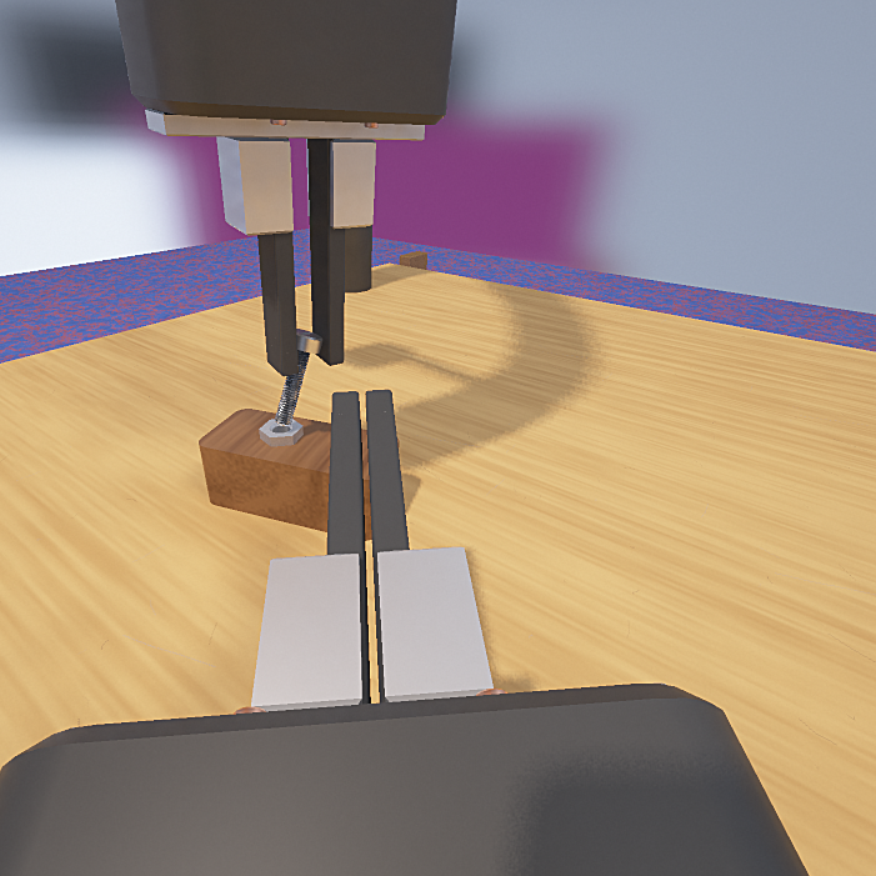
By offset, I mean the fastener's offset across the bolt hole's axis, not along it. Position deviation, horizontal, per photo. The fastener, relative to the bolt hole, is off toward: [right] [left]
Right
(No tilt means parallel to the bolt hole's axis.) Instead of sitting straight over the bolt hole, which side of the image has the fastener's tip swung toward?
Left
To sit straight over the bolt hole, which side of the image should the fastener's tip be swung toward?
Right
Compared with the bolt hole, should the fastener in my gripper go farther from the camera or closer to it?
It should go farther from the camera.
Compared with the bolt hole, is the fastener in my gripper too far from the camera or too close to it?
It's too close to the camera.
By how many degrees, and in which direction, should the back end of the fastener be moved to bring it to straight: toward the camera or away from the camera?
7°, toward the camera
